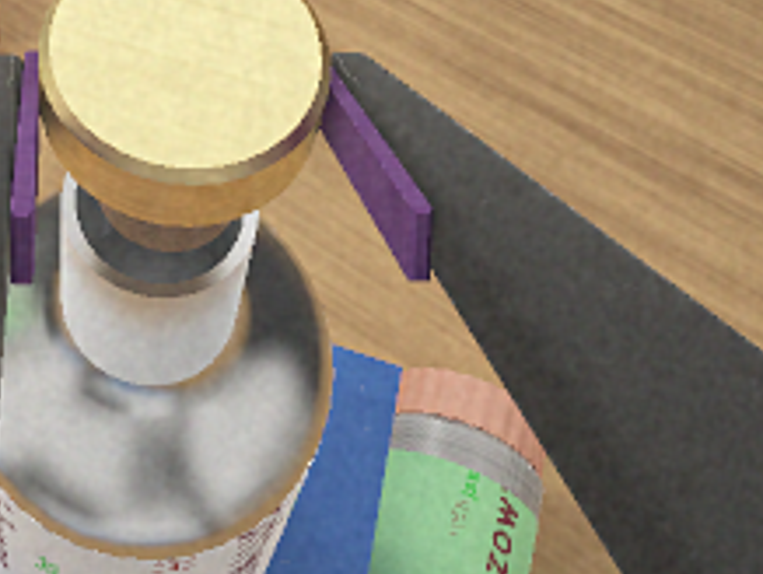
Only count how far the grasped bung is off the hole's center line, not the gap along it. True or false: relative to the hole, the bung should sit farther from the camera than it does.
True
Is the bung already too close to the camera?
Yes
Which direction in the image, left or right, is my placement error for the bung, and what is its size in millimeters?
Right, 0.7 mm
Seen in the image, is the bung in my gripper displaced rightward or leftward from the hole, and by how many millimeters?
Rightward, 0.7 mm
